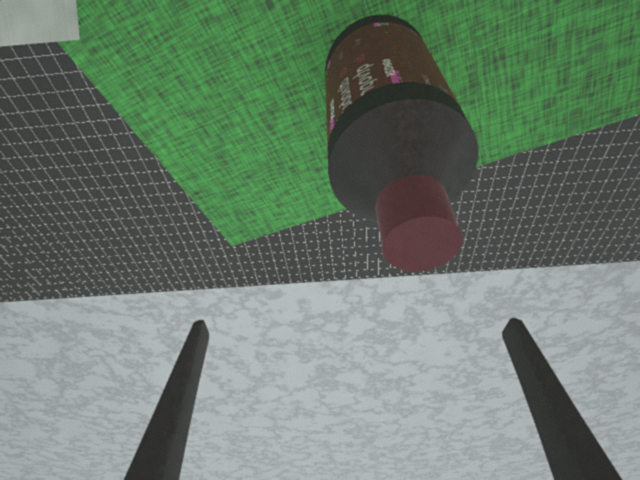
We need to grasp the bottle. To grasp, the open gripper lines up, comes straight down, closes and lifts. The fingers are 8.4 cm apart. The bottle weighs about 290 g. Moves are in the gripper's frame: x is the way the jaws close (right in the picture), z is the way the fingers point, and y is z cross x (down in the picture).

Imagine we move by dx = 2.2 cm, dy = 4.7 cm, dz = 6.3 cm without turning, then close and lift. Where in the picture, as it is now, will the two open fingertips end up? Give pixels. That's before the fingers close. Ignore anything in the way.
(300, 267) and (474, 266)

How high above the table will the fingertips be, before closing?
12.7 cm

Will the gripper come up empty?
Yes.
